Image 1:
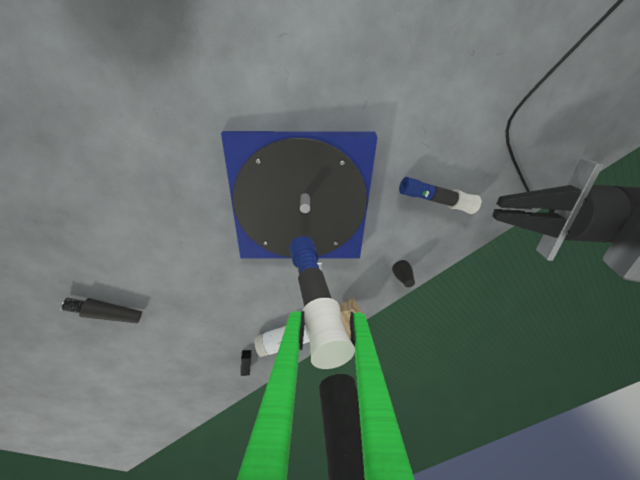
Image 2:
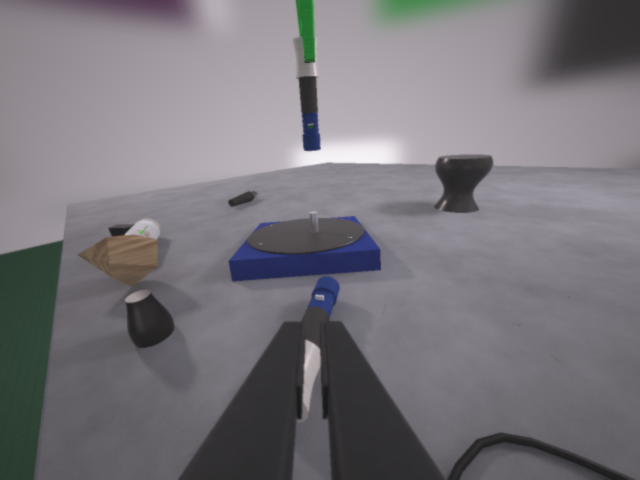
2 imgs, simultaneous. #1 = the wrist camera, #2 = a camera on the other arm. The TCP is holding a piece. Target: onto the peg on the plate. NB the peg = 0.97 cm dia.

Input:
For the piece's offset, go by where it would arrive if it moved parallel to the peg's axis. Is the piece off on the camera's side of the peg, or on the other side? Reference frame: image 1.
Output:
the camera's side
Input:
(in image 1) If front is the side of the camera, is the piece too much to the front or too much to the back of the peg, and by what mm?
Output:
Too much to the front, 4 mm.
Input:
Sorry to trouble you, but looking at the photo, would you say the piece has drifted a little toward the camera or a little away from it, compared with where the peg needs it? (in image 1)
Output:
toward
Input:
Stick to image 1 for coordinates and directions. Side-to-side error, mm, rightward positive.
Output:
-2 mm
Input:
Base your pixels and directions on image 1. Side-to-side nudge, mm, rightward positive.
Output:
2 mm
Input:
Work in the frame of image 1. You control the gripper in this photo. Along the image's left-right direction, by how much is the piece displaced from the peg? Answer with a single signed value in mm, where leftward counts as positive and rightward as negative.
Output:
+2 mm
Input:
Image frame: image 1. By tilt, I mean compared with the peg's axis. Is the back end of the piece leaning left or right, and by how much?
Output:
Right, 10°
